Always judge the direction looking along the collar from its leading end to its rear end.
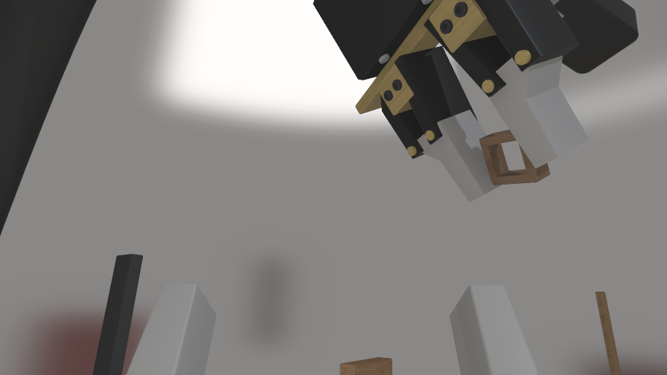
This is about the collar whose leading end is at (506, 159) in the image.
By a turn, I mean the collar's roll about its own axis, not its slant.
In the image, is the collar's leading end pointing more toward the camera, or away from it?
Toward

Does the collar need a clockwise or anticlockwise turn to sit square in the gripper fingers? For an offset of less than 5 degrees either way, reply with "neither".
Anticlockwise
